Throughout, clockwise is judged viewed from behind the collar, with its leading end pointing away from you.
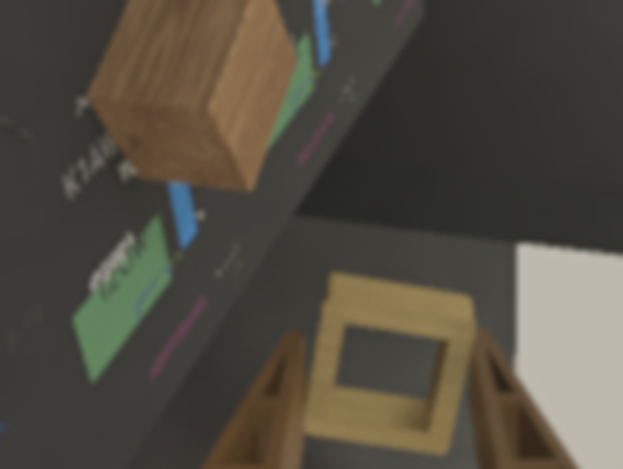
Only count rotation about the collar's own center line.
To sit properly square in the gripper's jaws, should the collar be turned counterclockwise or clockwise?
counterclockwise
